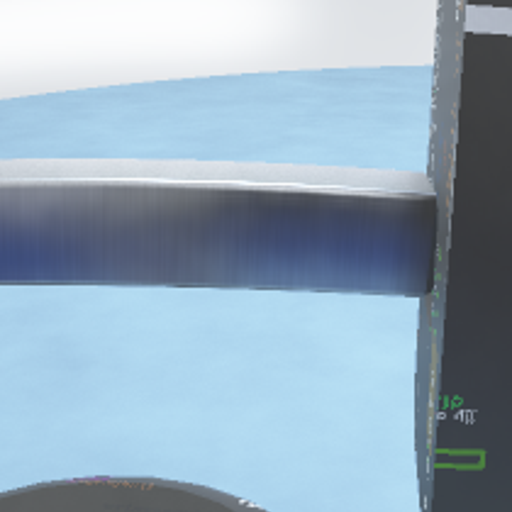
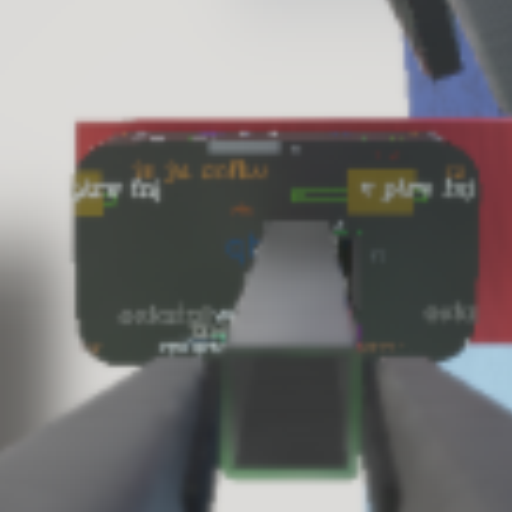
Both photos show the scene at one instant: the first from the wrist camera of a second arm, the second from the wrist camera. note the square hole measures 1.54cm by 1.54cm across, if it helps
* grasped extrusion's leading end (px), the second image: (298,254)
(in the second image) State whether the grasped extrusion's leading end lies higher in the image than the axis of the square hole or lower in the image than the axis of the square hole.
higher
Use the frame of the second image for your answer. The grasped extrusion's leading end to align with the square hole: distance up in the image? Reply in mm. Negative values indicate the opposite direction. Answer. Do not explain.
-4.7
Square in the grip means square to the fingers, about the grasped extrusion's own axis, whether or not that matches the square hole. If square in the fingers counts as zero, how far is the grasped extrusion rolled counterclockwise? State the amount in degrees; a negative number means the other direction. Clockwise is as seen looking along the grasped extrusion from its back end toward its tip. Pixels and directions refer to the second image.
0
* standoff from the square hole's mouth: 1.4 mm
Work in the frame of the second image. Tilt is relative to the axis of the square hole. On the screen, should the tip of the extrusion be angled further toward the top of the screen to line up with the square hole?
Yes
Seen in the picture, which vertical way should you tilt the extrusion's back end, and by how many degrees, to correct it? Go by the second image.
Down, 4°
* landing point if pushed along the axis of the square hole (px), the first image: (434,233)
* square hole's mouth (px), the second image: (319,273)
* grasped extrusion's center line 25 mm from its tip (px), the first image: (245,223)
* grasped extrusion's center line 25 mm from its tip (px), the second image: (297,269)
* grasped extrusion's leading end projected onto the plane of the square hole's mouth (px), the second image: (298,253)
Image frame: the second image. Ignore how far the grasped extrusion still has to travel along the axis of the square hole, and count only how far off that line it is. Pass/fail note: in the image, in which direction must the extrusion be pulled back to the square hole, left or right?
Right
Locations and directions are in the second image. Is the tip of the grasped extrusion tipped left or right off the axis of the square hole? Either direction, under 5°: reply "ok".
ok
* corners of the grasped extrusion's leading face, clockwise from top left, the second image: (265,221), (331,221), (331,287), (265,287)
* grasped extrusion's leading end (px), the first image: (424,233)
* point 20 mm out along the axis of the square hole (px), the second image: (324,292)
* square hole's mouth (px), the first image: (430,256)
